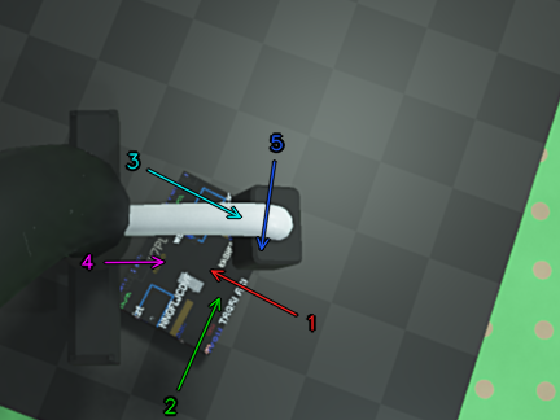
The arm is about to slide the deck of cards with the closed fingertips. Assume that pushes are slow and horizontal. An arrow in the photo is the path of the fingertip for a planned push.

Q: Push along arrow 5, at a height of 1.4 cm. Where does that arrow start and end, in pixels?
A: From (274, 161) to (261, 248)

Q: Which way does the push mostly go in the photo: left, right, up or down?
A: down

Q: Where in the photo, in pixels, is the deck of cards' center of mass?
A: (195, 263)

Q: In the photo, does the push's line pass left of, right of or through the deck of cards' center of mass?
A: Right of it

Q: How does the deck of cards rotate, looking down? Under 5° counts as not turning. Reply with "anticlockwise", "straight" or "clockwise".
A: clockwise
